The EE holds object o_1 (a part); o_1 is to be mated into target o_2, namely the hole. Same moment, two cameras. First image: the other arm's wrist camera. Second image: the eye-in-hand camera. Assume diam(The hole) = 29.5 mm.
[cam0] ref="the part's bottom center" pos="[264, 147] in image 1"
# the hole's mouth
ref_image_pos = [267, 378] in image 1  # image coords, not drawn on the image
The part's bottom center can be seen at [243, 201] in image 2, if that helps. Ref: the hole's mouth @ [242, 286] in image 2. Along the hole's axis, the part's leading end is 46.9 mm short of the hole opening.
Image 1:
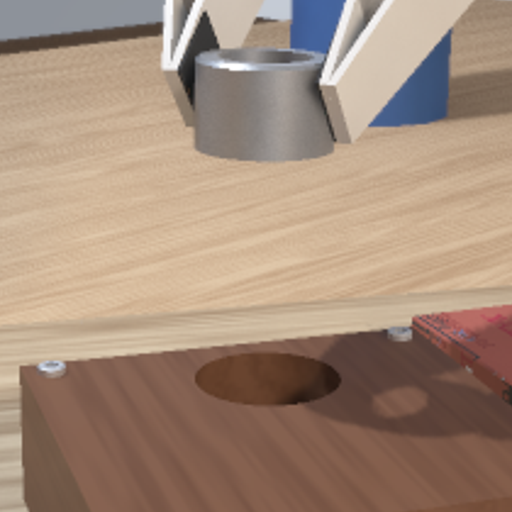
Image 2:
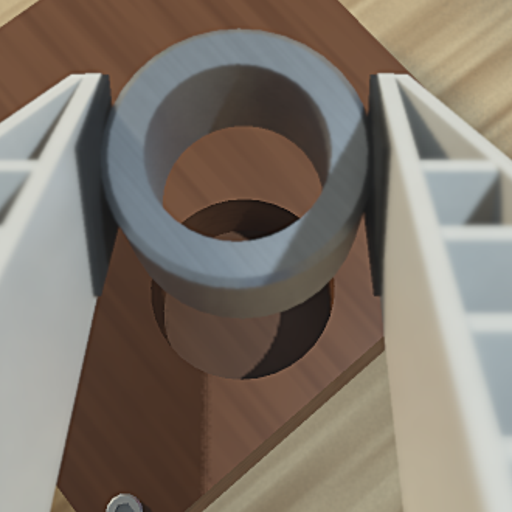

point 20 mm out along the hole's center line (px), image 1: [269, 283]
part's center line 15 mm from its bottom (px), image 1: [265, 70]
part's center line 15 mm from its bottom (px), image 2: [238, 159]
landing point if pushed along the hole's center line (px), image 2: [254, 291]
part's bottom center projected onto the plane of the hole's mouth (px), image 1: [260, 375]

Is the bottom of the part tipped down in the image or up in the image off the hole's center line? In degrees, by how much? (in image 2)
up, 1 degree

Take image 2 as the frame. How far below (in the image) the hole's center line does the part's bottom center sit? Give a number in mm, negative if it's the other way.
+0.8

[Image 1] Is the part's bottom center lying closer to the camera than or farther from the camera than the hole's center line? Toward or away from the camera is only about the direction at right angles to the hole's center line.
farther

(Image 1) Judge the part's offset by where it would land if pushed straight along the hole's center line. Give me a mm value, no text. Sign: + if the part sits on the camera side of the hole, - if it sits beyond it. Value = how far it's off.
-1.5

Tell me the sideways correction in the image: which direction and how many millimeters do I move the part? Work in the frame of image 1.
Right, 1.5 mm
